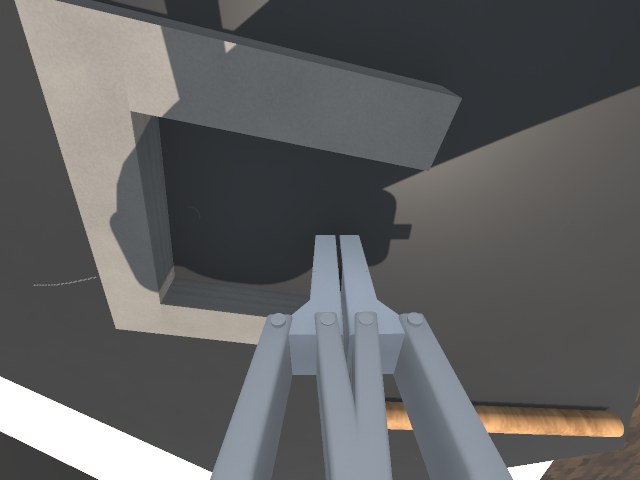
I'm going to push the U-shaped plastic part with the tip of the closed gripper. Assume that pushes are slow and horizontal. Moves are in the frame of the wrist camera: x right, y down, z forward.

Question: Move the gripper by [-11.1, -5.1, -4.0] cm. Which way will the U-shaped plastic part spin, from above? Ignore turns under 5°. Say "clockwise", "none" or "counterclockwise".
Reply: counterclockwise
